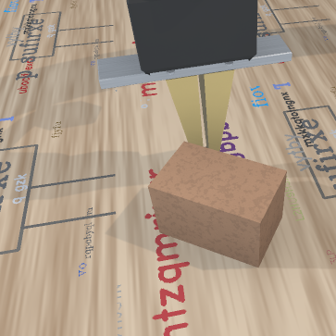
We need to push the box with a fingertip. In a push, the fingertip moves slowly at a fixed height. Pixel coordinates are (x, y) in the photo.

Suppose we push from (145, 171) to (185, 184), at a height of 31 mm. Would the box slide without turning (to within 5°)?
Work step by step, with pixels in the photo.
In the photo, it goes mostly right.
The center of mass is at (220, 203). Projected to the push's height, it's at (219, 194).
The push's line passes through the center of mass.
Pushing right, through the center of mass, slides it with almost no turn.
Answer: Yes.
